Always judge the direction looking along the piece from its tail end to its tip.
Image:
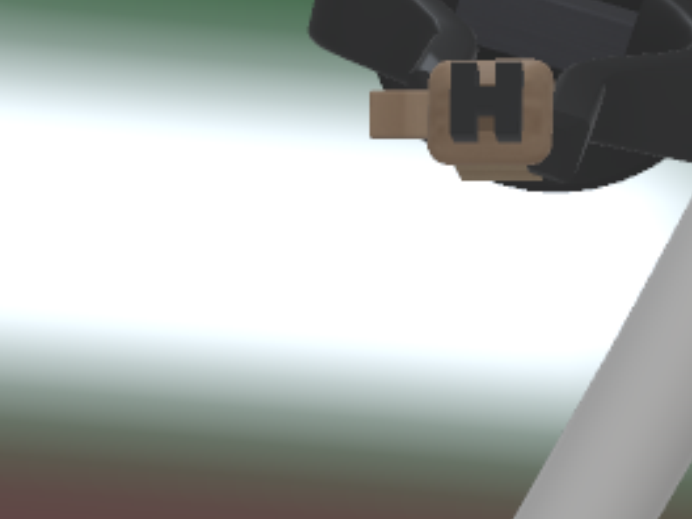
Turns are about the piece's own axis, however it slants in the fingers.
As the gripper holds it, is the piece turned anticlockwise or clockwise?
Clockwise
